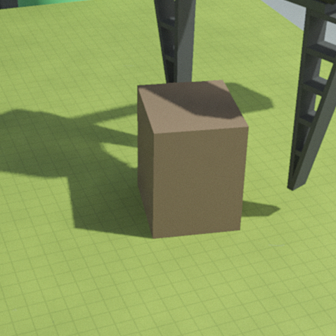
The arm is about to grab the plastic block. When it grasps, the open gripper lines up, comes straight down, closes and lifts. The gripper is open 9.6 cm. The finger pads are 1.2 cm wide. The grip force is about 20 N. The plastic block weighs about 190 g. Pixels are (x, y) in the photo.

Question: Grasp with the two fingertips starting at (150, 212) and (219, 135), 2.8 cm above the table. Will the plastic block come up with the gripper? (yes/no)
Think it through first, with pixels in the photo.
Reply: Way in: clear.
The fingers overlap it by 4.1 cm from their tips.
Width at the pads: 7.8 cm
Once gripped, the pads press on it head-on.
Weight: about 190 g
Center of mass: (188, 157), 0.2 cm horizontally from the middle of where it's gripped
The pads can hold that.
Answer: yes
